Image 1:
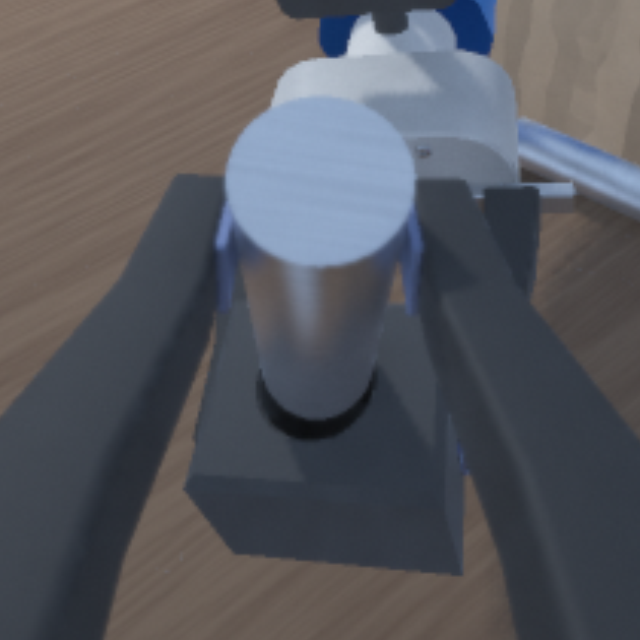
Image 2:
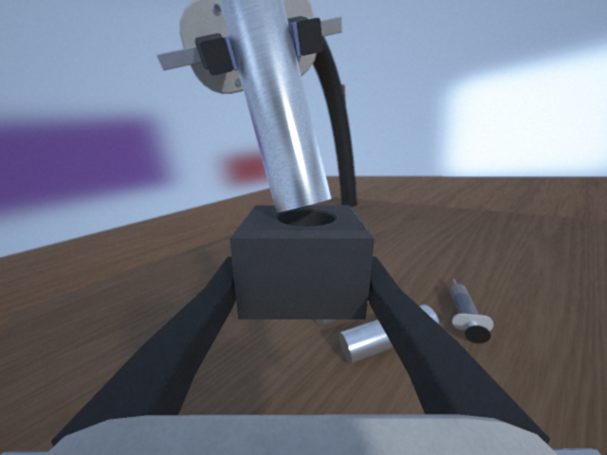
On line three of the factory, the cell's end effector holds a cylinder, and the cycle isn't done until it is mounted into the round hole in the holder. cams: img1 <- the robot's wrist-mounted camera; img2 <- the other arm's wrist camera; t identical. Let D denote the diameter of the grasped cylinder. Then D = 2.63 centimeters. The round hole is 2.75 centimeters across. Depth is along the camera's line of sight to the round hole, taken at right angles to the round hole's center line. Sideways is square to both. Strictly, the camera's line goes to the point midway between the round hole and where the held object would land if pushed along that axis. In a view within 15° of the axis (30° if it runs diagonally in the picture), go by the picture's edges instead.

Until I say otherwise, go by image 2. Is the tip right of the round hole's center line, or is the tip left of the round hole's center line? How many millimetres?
1 mm left

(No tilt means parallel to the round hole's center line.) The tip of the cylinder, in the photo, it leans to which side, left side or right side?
right

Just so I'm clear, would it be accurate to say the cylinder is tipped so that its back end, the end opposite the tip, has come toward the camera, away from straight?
No

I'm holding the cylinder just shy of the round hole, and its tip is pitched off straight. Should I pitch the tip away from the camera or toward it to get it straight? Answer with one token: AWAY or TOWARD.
AWAY

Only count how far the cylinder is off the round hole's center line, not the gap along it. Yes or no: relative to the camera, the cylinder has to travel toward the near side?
No

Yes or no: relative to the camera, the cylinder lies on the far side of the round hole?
No

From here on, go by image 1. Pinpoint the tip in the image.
(317, 358)

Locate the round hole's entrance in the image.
(316, 379)

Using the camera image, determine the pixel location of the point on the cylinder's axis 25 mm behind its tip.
(317, 324)

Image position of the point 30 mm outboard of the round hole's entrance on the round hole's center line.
(285, 308)

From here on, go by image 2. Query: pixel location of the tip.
(303, 205)

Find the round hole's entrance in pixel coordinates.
(306, 216)

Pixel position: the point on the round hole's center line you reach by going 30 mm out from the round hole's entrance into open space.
(306, 151)

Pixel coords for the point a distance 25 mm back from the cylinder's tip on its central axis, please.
(290, 152)

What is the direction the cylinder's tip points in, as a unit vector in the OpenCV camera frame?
[0.25, 0.96, 0.11]

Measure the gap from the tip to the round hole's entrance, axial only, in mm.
6

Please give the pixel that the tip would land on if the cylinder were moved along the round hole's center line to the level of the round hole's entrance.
(303, 217)

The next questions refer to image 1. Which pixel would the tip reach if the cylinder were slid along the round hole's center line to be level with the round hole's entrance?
(322, 371)

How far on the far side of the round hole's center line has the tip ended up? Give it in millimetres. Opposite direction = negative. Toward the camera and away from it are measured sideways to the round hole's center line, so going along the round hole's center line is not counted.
1

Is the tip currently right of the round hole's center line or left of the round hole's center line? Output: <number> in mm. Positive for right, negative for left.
2
